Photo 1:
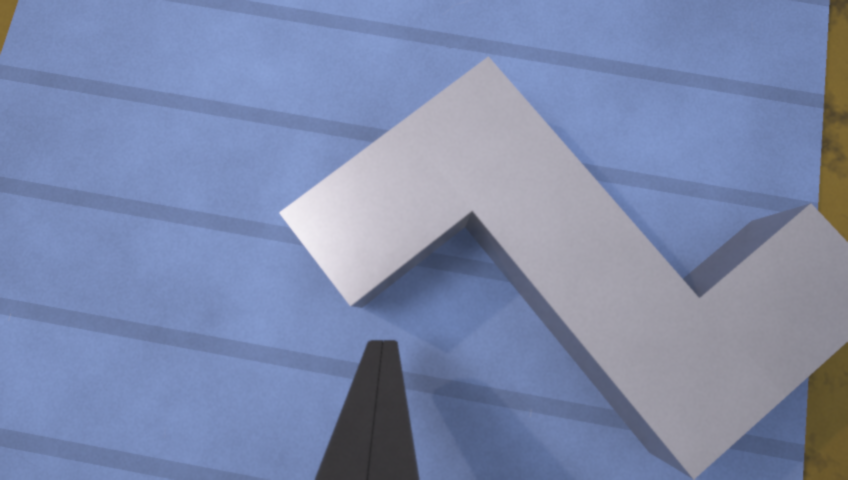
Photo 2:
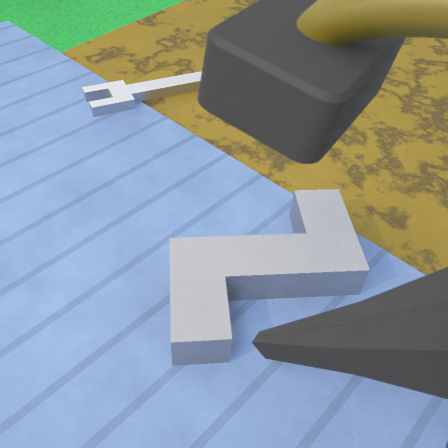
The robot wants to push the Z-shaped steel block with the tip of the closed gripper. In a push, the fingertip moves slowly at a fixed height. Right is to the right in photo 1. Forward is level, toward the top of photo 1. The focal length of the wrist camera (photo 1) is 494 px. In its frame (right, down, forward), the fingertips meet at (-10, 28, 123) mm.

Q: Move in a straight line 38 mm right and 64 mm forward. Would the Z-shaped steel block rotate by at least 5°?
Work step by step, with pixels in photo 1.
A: The push goes from (384, 353) to (527, 110).
In photo 1, it goes mostly up.
The center of mass is at (570, 259). Projected to the push's height, it's at (577, 256).
The push's line passes left of the center of mass.
Pushing up, left of the center of mass, turns it clockwise.
Answer: Yes

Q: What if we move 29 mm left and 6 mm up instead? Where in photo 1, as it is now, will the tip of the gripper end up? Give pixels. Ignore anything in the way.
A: (260, 354)

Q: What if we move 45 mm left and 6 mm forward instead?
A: (203, 330)
